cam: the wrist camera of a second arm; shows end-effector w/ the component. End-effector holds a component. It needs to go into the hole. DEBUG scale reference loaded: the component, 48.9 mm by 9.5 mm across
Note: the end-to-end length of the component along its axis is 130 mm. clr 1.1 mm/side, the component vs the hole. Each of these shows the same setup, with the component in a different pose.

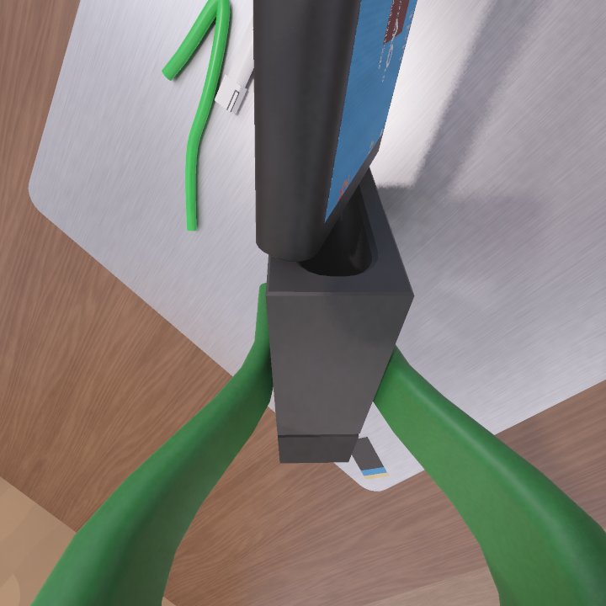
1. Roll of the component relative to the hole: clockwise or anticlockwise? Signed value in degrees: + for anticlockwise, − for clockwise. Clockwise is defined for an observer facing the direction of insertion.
-23
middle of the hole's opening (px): (325, 185)
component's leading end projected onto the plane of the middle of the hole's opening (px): (329, 192)

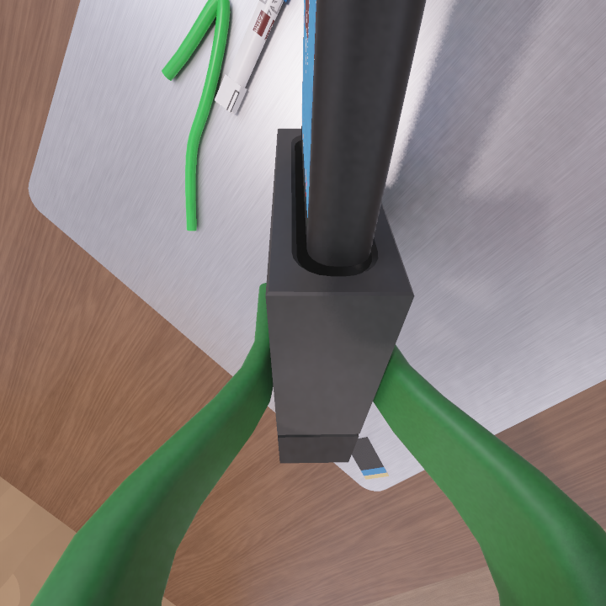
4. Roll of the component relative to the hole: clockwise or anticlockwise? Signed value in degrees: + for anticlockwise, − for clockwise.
0
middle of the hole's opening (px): (325, 185)
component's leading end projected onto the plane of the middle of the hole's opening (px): (327, 188)

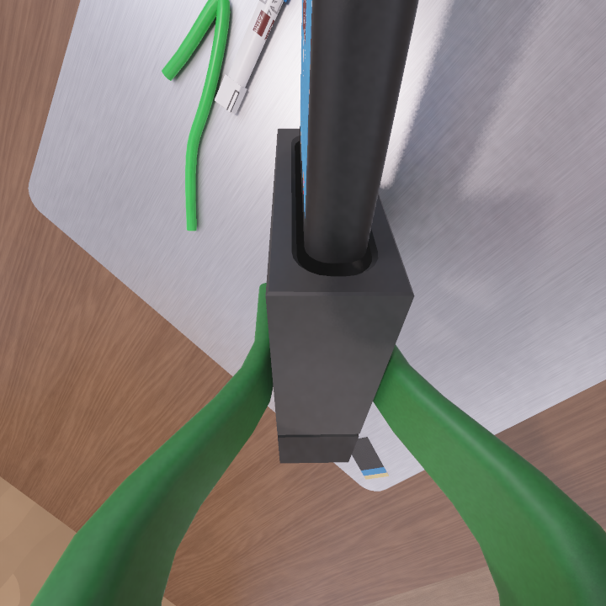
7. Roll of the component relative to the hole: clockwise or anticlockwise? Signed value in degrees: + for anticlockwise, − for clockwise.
0
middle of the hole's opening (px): (325, 185)
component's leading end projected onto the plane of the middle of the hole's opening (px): (325, 185)

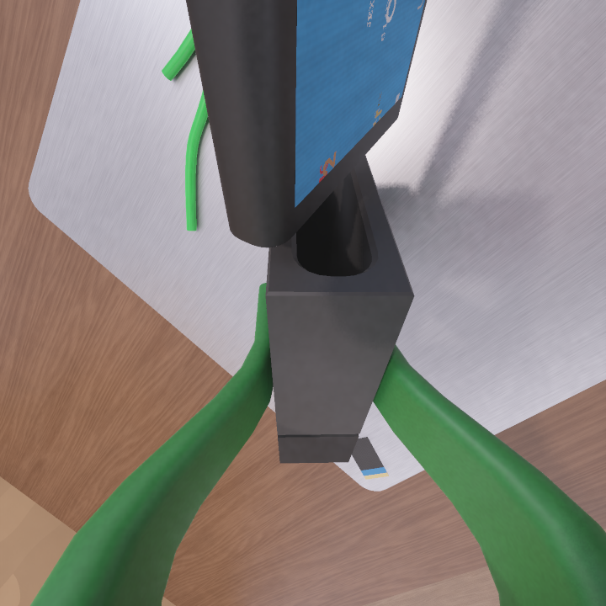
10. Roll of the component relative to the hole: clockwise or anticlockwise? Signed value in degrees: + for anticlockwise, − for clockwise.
-31
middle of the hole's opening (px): (325, 185)
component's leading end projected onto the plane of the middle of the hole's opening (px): (325, 196)

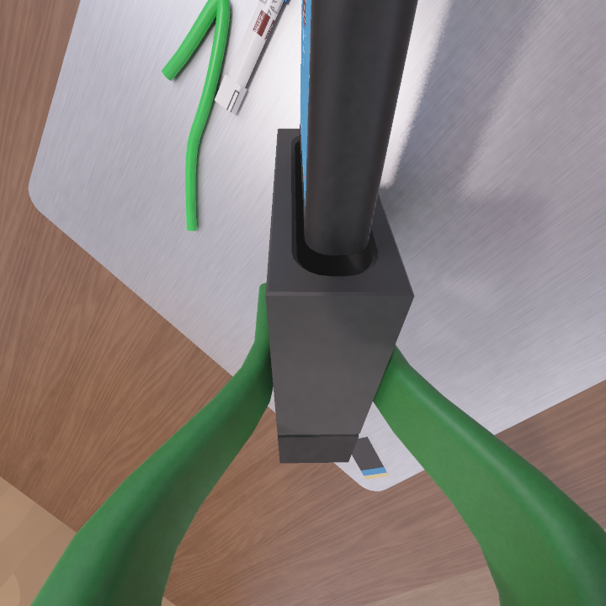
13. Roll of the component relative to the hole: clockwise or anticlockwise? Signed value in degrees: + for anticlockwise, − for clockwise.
0
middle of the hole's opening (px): (325, 185)
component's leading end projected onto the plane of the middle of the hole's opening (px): (325, 185)

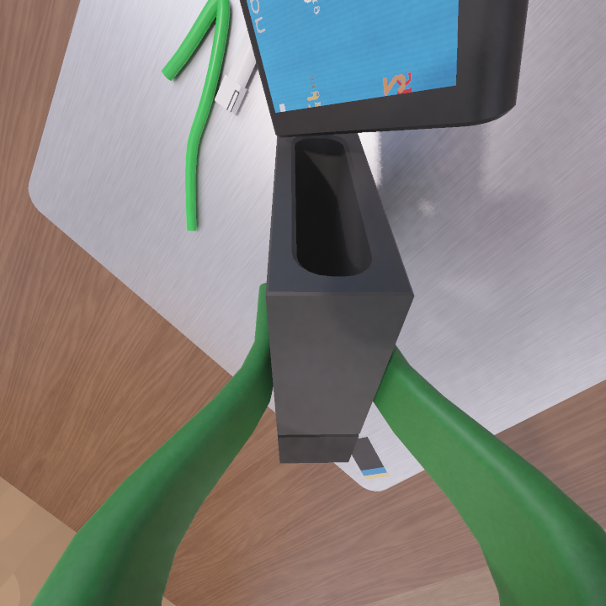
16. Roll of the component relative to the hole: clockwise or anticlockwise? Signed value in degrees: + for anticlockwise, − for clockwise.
41
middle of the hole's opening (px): (325, 185)
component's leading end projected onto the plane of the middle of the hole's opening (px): (358, 176)
